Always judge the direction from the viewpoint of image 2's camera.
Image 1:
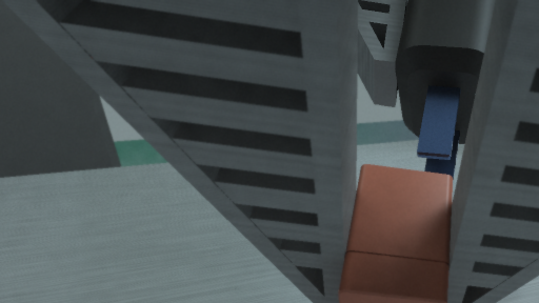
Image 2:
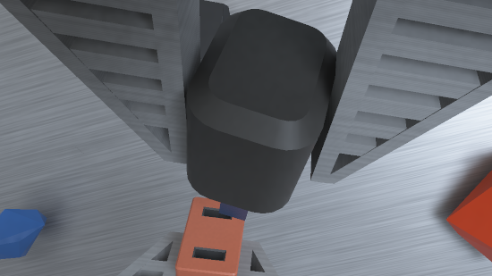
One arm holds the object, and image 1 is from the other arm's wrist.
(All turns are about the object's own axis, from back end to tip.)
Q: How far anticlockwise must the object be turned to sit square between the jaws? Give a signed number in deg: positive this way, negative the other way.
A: 9
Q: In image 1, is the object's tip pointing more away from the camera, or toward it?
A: Toward
